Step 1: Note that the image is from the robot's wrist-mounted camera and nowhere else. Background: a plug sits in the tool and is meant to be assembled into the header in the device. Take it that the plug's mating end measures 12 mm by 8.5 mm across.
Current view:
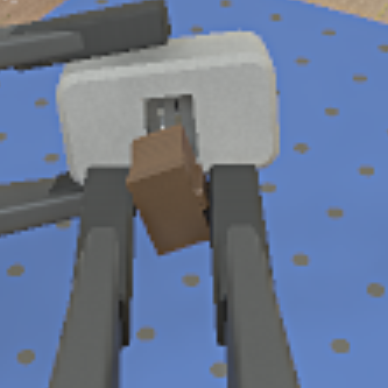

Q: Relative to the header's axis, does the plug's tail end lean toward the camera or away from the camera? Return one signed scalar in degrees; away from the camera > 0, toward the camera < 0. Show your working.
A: If it were straight, the plug would be seen about 22° from end-on
It's seen about 27° from end-on
Its tail end leans 27 - 22 = 5° away from the camera, so its leading end points toward the camera
=> 5

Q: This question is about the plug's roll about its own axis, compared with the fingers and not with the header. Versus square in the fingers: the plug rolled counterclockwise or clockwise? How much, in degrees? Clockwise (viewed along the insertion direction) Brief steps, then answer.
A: Across its leading end, its midline runs from x=145, y=169 to x=194, y=153
Square in the fingers, that would run from x=143, y=162 to x=195, y=161
So it's rolled about 20° counterclockwise
=> Counterclockwise, 20°

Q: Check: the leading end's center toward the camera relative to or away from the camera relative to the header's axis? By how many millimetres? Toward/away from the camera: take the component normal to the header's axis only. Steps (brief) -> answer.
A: Leading end at x=169, y=161, header at x=171, y=129
Gap along the axis ≈ 20.8 mm
Pushed straight in, it lands at x=168, y=119
Its miss has a component of 9.7 px toward the camera
Scale that way ≈ 5.1 px/mm
Offset = 9.7 / 5.1 = 1.9 mm
=> Toward, 1.9 mm

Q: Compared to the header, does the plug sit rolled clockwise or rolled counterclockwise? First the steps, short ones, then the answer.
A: Across its leading end, its midline runs from x=145, y=169 to x=194, y=153
Matched to the header, that would run from x=144, y=164 to x=195, y=159
So it's rolled about 14° counterclockwise
=> Counterclockwise

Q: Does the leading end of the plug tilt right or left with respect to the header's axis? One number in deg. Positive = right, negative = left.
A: 1

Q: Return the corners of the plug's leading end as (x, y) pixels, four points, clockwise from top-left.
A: x=132, y=139, x=181, y=122, x=206, y=183, x=158, y=199

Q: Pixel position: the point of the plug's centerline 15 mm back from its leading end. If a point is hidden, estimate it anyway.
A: x=170, y=207

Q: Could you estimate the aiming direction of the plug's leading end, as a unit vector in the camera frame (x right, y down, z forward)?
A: [0.01, -0.50, 0.87]

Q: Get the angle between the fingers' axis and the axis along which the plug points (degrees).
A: 7°

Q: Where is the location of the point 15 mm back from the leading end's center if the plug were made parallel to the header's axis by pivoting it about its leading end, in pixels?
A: x=171, y=199

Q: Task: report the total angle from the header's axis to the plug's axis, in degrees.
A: 5°
